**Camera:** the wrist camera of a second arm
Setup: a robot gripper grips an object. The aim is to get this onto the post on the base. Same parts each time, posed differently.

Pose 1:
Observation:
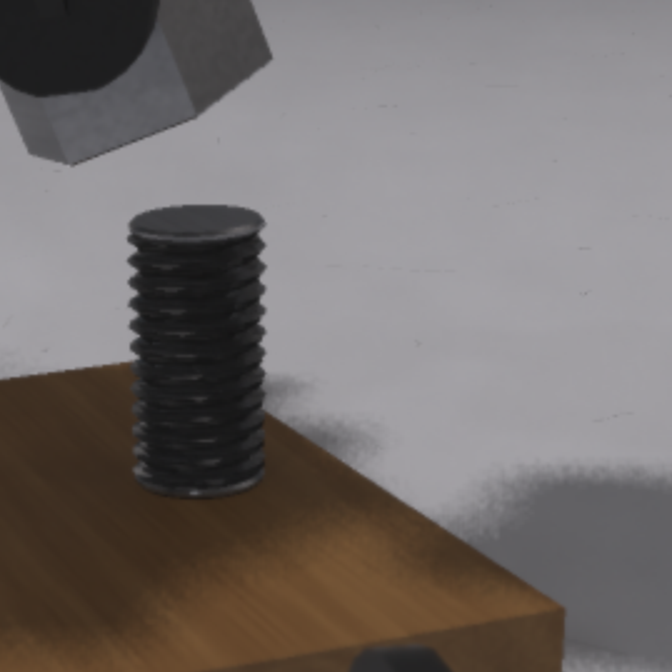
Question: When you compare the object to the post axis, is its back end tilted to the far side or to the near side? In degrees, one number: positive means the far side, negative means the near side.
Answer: -3.4
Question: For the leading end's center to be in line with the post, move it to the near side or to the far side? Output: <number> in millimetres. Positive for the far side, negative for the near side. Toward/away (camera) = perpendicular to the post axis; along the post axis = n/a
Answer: -0.1
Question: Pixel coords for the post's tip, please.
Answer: (195, 218)
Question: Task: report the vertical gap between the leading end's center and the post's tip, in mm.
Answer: 12.4

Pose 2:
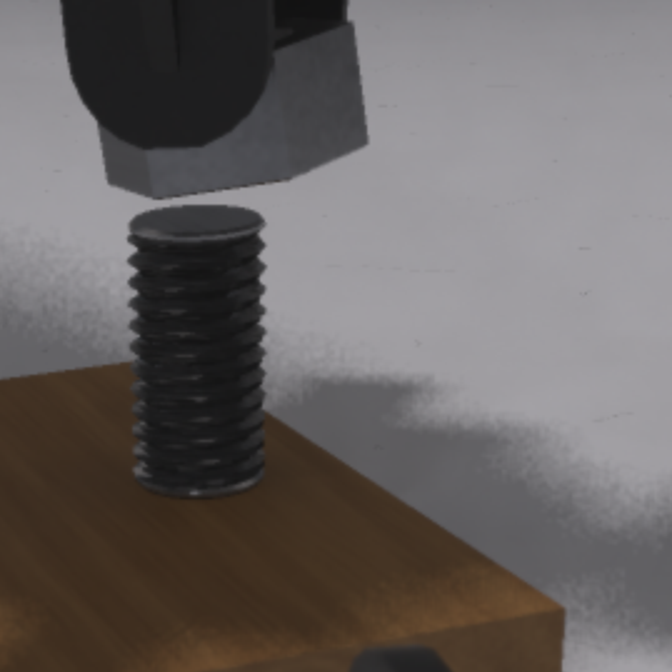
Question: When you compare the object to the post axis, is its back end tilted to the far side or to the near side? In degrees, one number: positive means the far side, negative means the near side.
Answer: 0.6
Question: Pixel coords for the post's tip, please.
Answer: (195, 218)
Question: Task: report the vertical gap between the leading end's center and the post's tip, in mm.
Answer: 5.6

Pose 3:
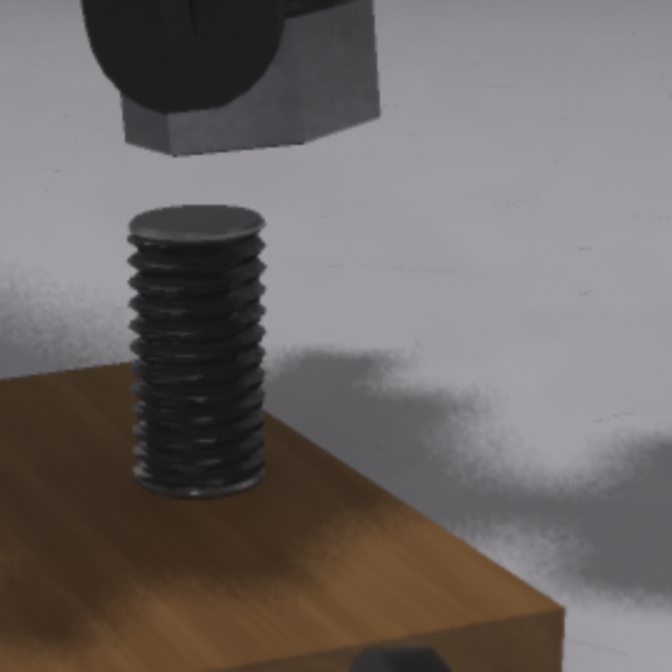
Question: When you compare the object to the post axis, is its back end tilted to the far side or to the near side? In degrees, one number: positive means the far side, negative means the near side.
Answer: 1.6
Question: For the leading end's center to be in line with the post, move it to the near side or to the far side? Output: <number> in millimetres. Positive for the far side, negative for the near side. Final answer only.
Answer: -9.4
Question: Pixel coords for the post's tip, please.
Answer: (195, 218)
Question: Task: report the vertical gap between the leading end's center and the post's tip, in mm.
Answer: 7.8

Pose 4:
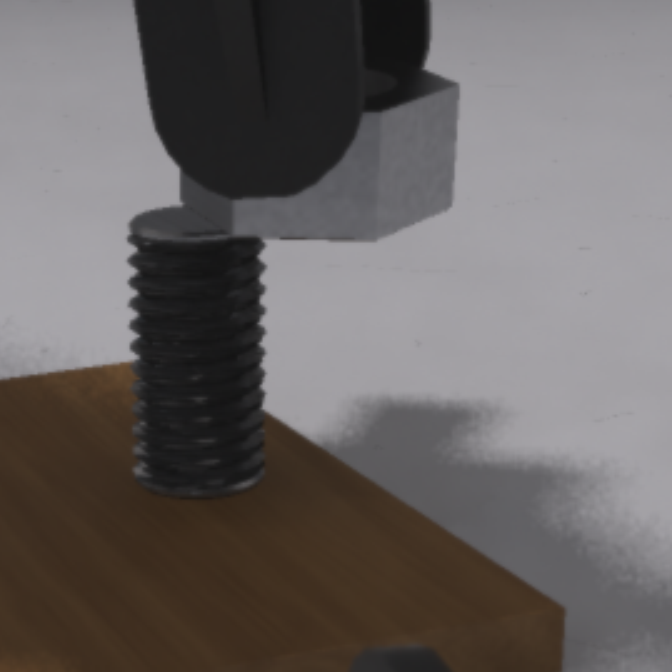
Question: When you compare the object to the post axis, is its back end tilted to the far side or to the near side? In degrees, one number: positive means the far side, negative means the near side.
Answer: -4.0
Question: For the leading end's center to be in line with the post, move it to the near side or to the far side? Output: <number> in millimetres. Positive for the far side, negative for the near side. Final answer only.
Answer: 4.7
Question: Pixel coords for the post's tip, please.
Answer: (195, 218)
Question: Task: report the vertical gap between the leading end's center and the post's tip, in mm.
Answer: 1.9

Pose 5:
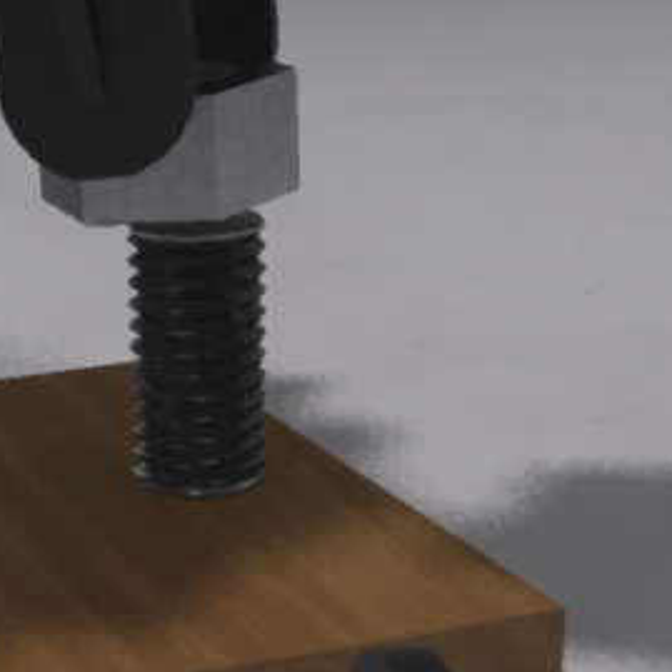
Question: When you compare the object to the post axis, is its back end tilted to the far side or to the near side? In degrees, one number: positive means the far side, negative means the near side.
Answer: -1.8
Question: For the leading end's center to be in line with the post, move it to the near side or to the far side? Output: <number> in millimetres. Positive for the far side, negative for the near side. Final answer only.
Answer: -0.9
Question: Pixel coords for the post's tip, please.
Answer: (195, 218)
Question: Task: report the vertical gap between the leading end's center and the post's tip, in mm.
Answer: 2.4

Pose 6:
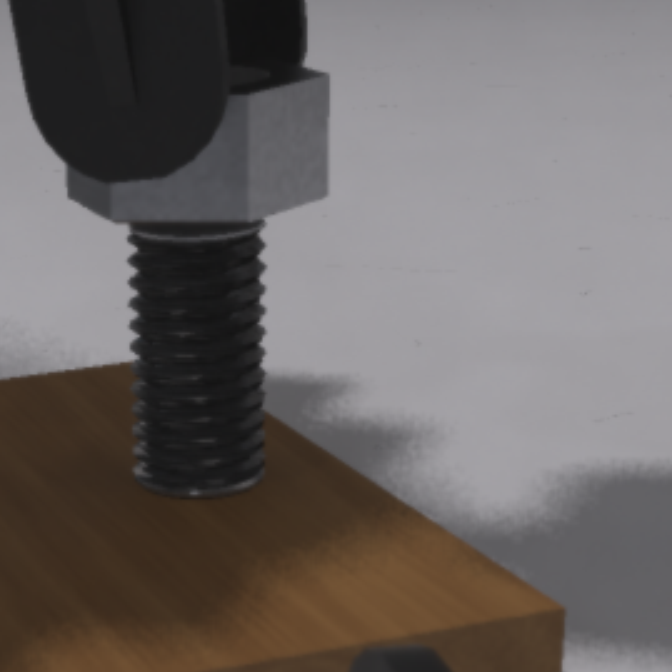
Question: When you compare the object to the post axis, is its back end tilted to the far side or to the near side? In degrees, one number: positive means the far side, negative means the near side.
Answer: 0.0
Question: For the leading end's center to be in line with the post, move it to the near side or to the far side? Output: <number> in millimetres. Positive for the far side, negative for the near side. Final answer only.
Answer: 0.0
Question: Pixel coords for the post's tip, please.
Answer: (195, 218)
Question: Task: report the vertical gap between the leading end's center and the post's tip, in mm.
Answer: 2.2

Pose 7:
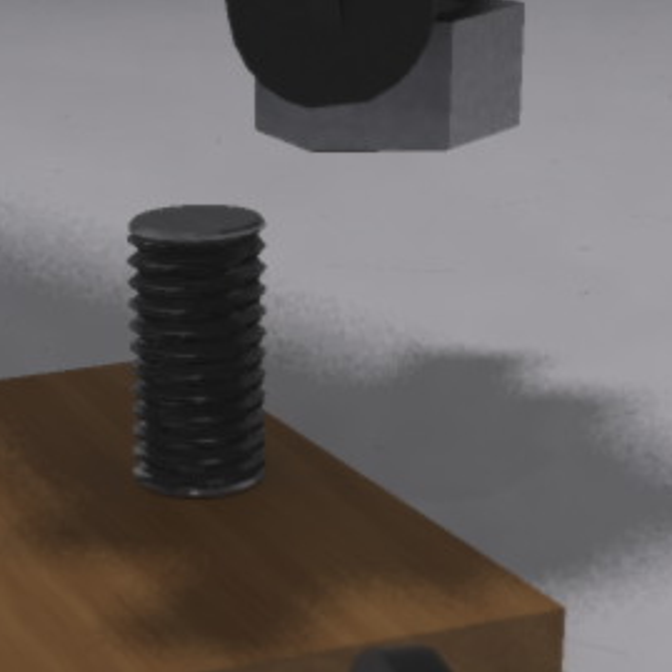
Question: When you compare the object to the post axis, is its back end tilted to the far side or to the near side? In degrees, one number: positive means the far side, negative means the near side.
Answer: -1.0
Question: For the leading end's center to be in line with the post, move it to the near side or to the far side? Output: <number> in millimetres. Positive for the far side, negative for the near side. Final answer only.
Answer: -8.5
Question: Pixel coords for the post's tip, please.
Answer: (195, 218)
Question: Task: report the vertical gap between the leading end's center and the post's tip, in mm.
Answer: 7.9

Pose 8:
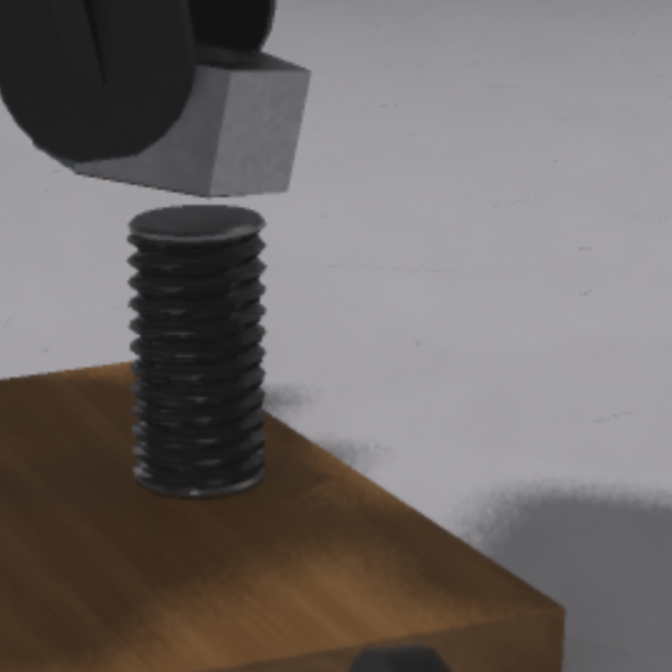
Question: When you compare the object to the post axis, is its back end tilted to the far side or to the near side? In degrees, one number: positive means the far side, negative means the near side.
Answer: 1.7
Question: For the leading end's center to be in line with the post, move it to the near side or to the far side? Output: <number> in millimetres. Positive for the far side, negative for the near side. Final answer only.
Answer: -1.3
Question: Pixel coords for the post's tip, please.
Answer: (195, 218)
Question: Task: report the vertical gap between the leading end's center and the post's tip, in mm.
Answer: 5.4
